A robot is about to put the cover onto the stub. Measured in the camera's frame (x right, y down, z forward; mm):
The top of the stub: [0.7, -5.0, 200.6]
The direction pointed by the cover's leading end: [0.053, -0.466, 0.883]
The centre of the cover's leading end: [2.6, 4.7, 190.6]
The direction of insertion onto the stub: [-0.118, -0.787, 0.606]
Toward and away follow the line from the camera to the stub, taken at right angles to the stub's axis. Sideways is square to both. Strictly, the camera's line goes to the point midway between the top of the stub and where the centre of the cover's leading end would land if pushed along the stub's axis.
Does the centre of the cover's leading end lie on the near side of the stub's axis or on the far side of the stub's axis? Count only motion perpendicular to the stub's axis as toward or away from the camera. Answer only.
Near side

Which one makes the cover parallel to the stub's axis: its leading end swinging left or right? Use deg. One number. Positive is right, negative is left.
-7

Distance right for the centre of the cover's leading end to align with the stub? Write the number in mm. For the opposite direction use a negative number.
0

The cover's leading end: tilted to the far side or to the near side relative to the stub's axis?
Far side
